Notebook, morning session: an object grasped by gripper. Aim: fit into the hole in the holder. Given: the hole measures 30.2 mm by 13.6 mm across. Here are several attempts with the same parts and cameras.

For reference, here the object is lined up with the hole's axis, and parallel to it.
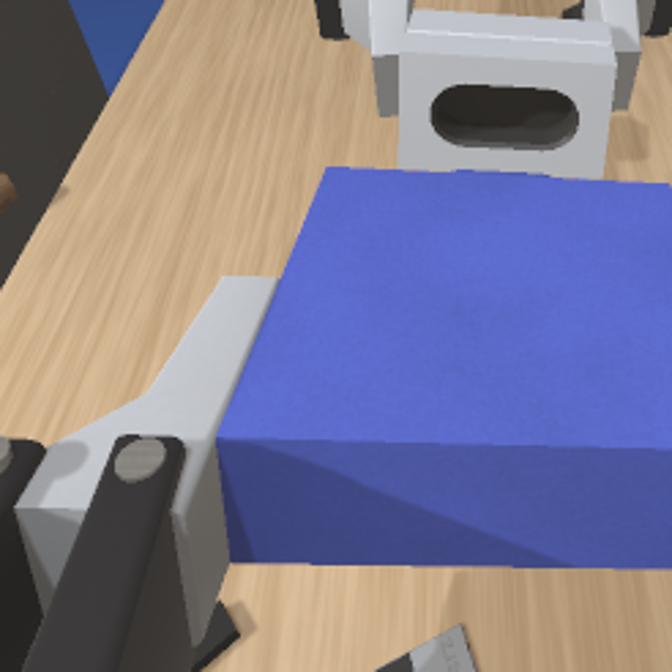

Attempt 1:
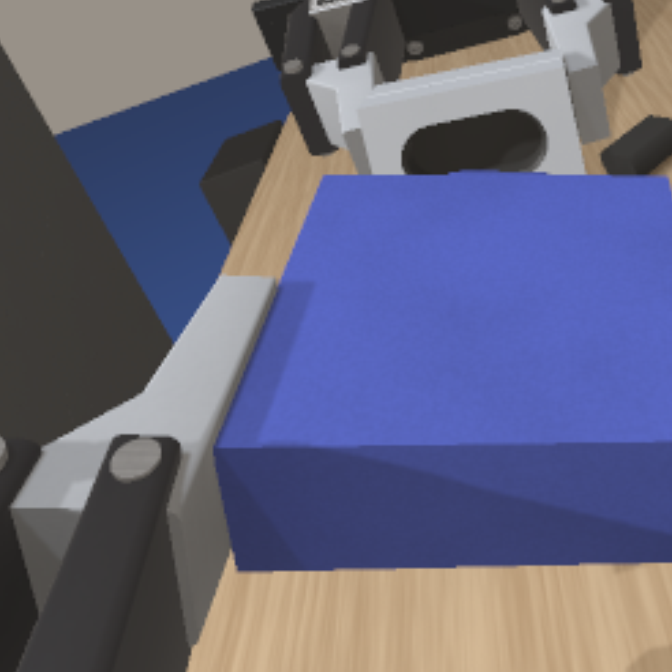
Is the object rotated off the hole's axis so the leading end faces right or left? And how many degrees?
2° left
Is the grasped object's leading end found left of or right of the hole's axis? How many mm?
6.4 mm right
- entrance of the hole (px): (474,151)
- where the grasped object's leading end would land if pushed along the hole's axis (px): (505,149)
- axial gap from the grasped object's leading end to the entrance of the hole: 28.0 mm

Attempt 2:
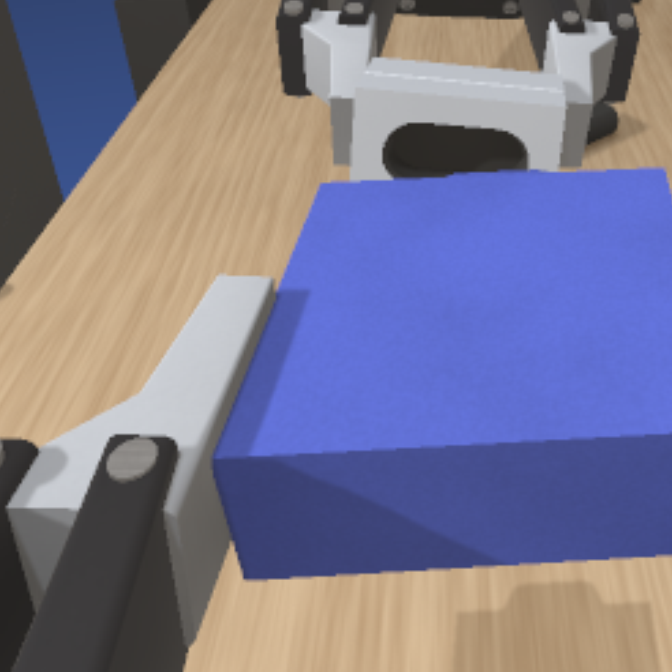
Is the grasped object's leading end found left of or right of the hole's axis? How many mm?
9.6 mm right
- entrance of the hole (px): (456,158)
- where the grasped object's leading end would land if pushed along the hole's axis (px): (503,135)
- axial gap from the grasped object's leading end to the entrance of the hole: 29.5 mm

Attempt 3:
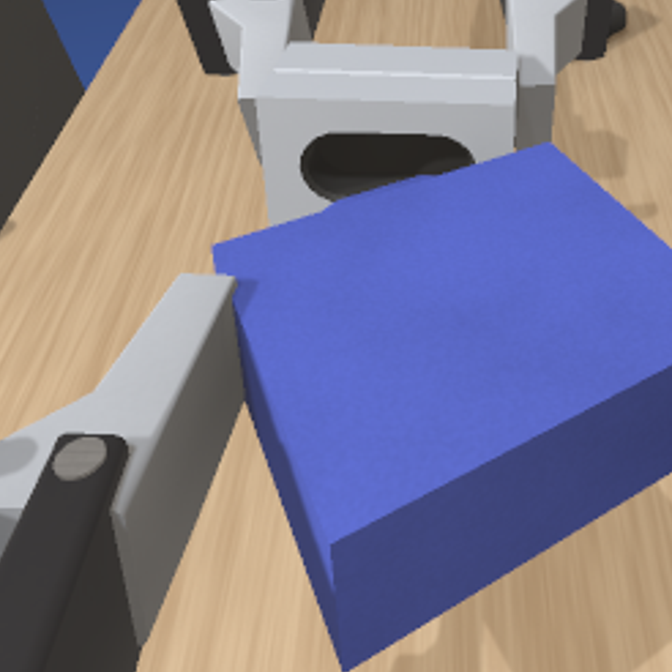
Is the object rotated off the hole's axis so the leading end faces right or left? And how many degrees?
30° left
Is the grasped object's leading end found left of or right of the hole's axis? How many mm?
1.0 mm right
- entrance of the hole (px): (389,169)
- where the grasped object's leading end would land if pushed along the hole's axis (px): (389,186)
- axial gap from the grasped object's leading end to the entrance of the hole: 7.9 mm

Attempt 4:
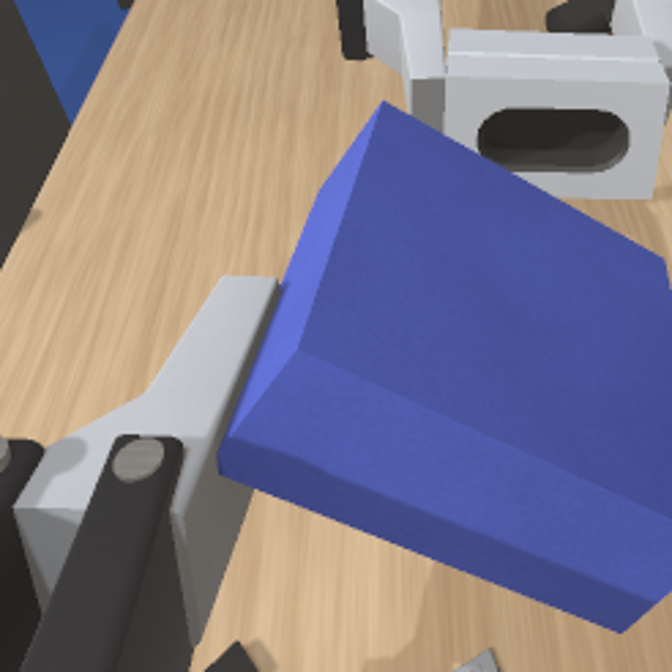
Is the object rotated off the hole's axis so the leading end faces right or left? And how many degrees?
3° right
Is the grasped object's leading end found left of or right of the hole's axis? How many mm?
11.6 mm left
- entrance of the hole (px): (554,141)
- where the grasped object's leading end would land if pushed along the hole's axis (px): (497,138)
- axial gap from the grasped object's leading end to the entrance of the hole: 19.7 mm

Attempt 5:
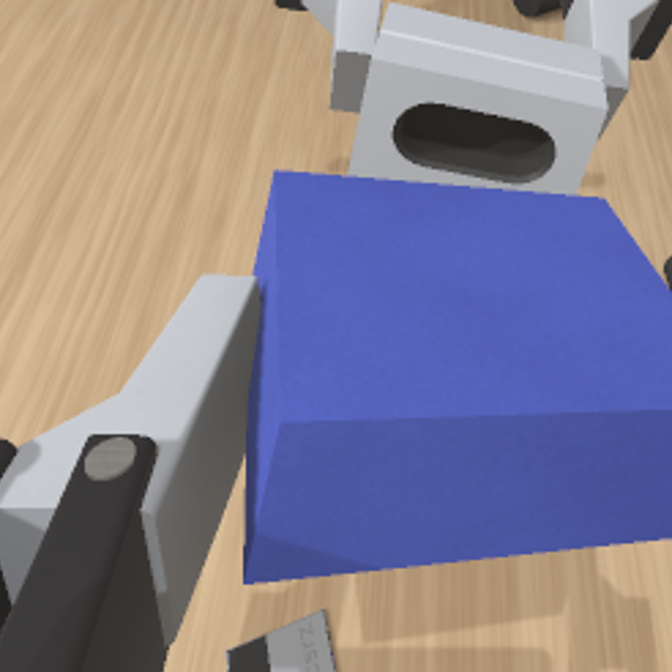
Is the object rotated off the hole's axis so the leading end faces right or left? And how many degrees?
15° left
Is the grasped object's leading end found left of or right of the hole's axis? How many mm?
6.9 mm left
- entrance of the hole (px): (475,144)
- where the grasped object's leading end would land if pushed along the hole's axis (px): (437,165)
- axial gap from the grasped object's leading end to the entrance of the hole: 13.8 mm

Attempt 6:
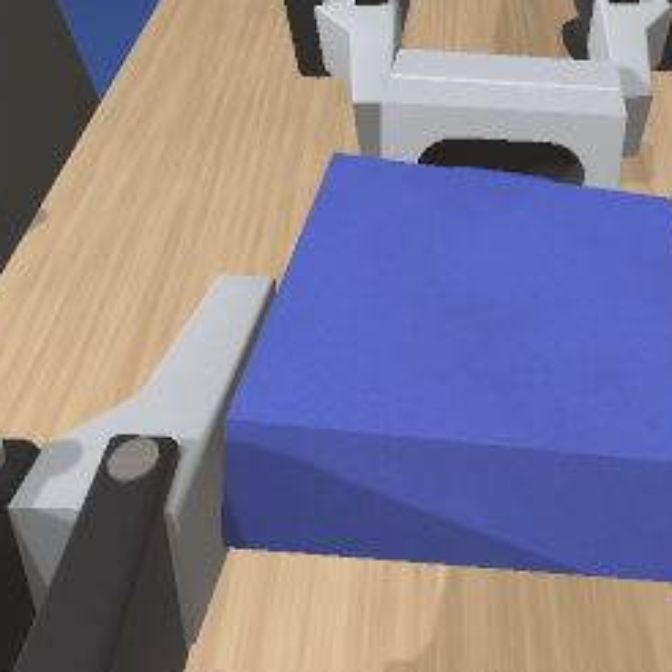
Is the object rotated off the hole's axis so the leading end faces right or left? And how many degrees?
0°
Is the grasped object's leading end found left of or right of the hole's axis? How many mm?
0.0 mm
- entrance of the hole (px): (501,174)
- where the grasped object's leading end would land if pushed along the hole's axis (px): (501,174)
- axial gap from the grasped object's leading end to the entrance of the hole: 7.1 mm

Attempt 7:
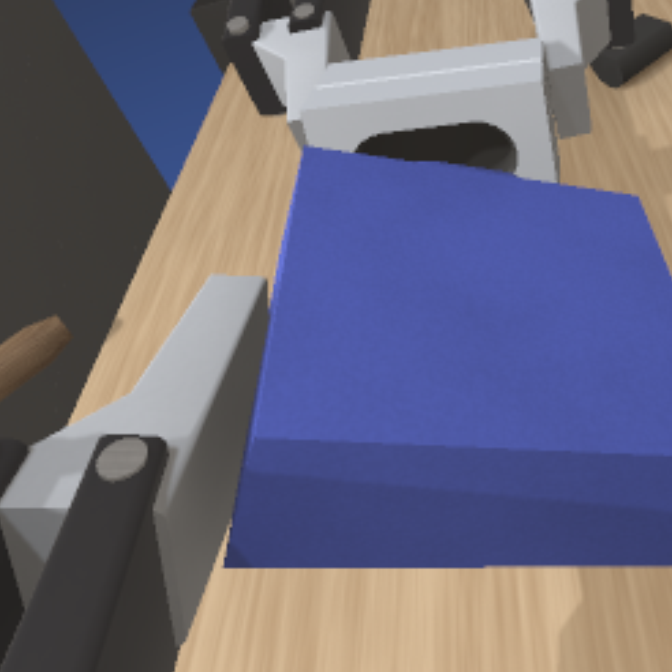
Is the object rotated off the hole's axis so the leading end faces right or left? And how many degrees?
10° left
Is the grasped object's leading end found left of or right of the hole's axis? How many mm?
6.0 mm right
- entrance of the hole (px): (434,163)
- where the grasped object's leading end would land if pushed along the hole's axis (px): (466,167)
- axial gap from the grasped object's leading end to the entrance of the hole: 8.5 mm
